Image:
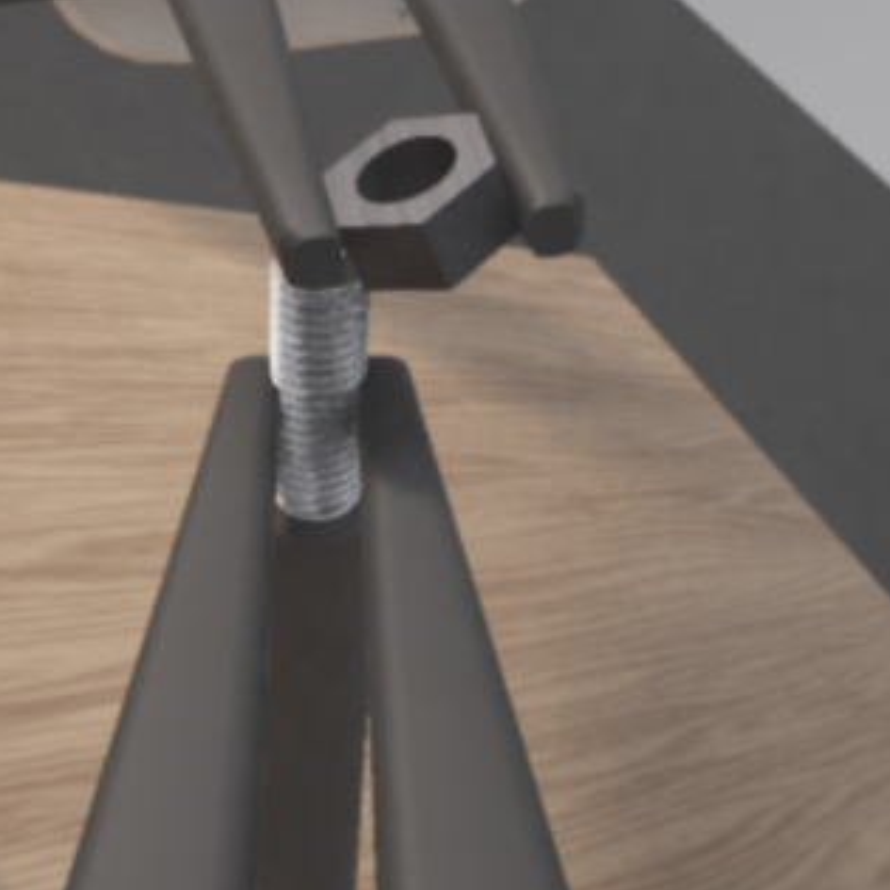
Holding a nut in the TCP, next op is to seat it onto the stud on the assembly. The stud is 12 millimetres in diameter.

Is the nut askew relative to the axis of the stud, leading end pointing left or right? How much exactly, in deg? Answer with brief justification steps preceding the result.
Leading end at (435,236)
10 mm back along its center line: (406,170)
If it were straight, that would be at (441,164)
The difference has a component of 34.6 px left
At about 8.82 px/mm, that's 34.6 / 8.82 = 3.9 mm
Its back end leans asin(3.9 / 10) = 23° that way, so its leading end points right
So: right, 23°
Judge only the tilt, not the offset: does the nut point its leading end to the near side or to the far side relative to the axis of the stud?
far side
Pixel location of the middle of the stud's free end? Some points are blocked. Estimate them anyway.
(322,261)
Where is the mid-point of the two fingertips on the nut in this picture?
(437,247)
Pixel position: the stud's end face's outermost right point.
(370,264)
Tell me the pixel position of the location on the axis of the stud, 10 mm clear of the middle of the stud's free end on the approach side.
(324,190)
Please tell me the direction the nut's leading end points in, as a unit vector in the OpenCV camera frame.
[0.36, 0.78, 0.52]
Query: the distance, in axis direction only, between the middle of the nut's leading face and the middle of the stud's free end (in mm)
3.9 mm
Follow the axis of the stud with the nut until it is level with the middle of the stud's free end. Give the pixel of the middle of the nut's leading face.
(433,262)
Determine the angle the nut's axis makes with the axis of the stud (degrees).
23°
